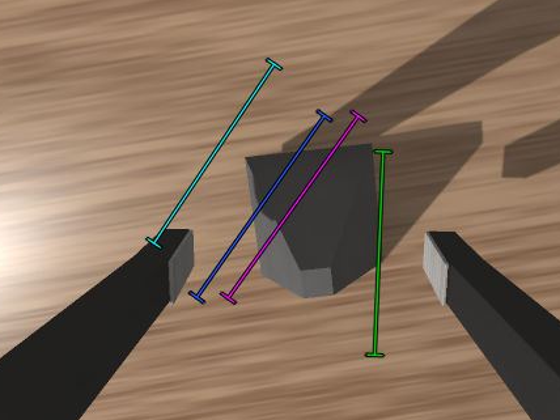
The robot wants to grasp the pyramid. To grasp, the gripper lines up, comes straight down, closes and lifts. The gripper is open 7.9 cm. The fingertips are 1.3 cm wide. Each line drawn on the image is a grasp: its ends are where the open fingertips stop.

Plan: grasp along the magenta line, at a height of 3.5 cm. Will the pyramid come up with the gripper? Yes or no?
No
